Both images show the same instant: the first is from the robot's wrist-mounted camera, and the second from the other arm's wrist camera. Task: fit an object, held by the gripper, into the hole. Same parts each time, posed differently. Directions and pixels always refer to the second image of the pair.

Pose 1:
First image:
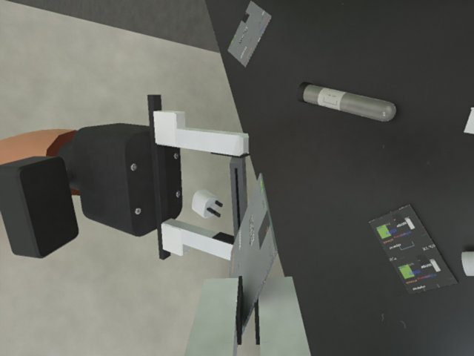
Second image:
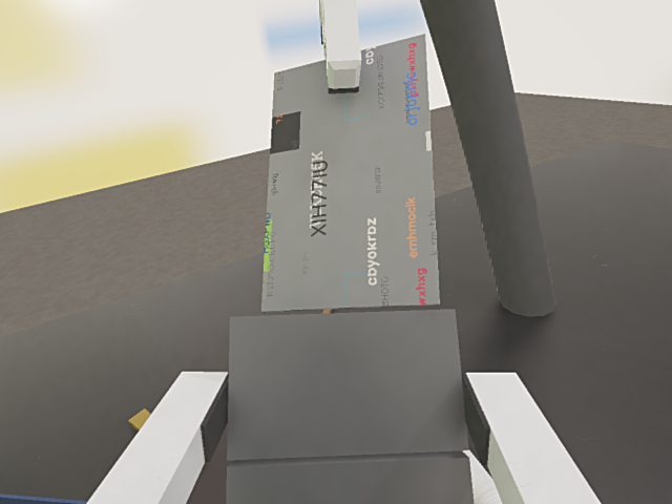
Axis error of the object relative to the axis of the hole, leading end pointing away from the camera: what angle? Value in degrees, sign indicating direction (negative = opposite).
-2
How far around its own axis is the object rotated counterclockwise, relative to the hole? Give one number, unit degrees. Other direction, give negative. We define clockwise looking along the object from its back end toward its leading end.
-22
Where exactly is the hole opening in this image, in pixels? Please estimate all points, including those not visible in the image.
(342,314)
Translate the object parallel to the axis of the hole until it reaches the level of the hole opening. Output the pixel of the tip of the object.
(344,315)

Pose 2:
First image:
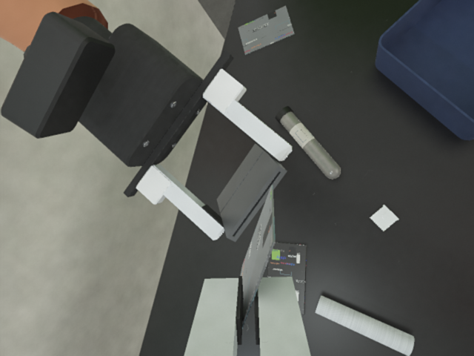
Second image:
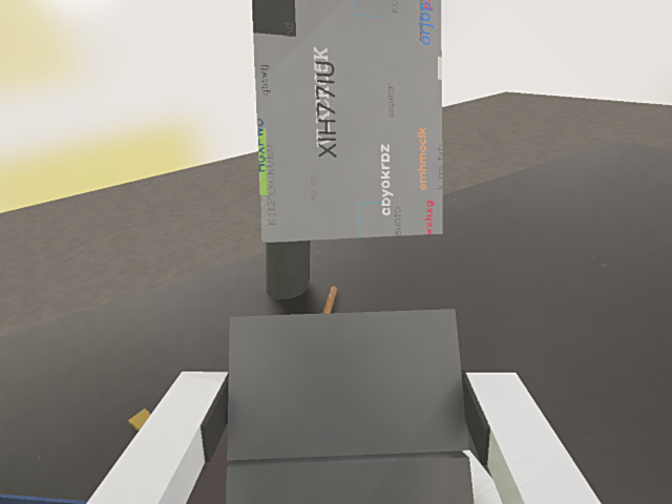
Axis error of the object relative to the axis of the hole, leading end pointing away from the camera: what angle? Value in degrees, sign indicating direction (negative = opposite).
19
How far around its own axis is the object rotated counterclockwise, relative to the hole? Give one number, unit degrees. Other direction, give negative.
16
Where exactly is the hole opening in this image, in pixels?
(342,314)
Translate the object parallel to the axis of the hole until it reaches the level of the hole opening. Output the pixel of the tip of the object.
(361,312)

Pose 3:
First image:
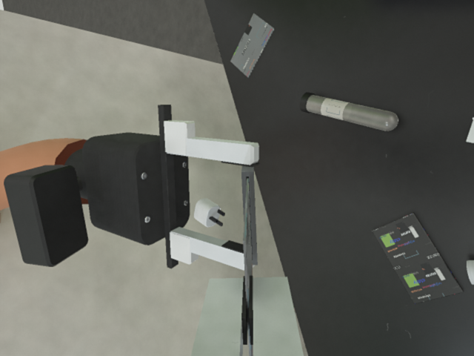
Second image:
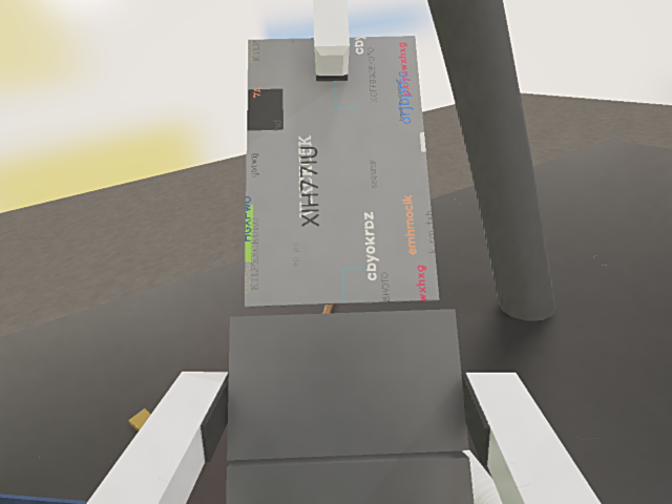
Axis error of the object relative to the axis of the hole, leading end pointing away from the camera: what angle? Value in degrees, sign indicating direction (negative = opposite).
0
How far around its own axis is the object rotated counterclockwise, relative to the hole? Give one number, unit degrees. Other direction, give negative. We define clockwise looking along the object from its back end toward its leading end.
0
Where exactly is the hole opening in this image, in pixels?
(342,314)
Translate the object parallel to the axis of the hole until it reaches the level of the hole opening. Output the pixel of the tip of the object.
(342,314)

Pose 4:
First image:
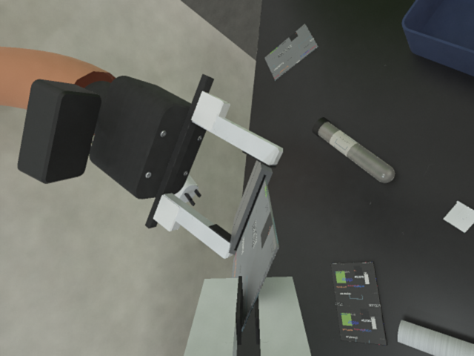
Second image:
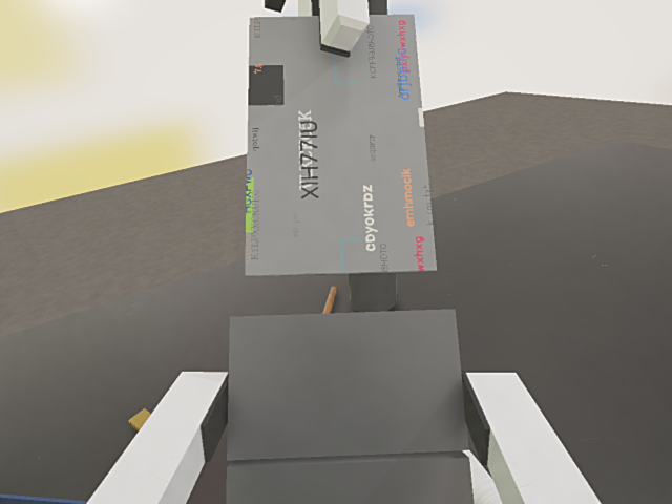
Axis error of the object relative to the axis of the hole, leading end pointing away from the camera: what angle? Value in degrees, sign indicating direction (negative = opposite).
0
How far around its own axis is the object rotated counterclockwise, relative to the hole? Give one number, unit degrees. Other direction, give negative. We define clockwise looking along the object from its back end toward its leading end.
0
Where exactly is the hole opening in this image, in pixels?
(342,314)
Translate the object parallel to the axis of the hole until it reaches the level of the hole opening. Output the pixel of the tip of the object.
(342,314)

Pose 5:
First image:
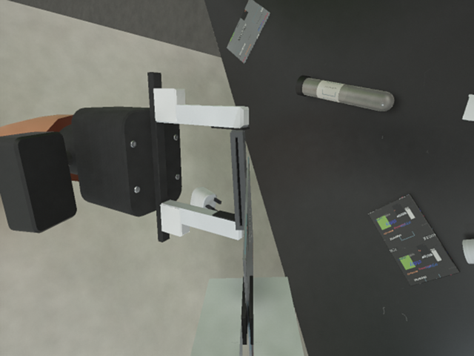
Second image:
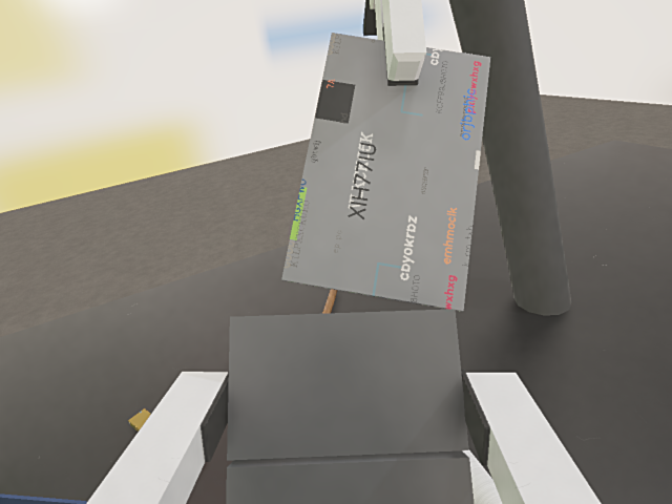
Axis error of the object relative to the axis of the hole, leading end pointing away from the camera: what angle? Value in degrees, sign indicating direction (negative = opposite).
0
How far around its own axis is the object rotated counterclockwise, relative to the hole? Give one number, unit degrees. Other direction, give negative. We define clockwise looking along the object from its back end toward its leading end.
0
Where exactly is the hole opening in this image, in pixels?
(342,314)
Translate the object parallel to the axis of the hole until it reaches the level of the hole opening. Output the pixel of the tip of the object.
(372,315)
